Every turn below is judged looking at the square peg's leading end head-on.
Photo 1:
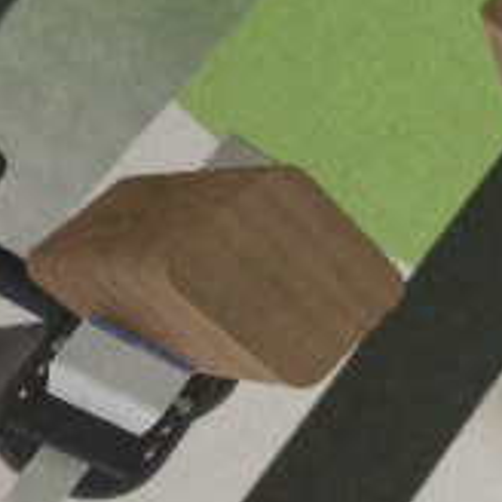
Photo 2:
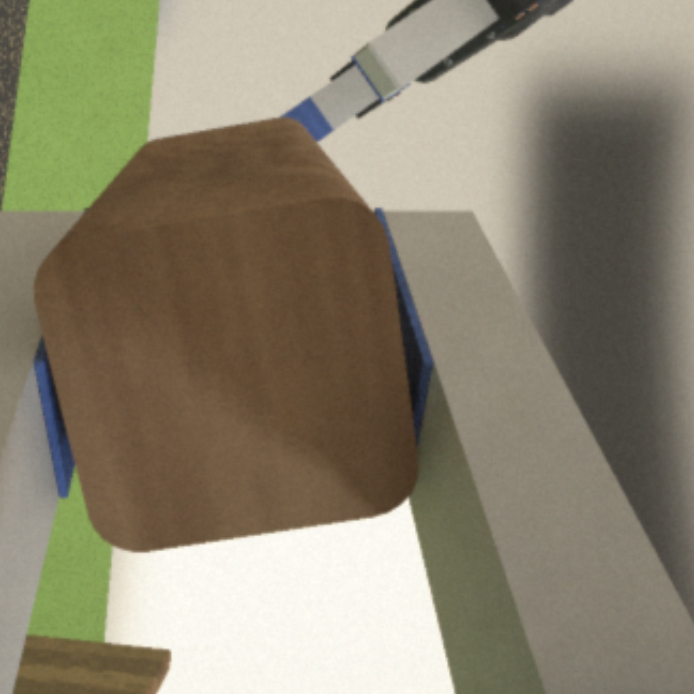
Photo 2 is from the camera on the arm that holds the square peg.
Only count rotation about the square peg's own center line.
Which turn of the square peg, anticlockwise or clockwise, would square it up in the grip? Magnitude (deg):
Anticlockwise, 10 degrees
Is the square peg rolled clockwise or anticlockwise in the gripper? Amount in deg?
Clockwise, 10 degrees
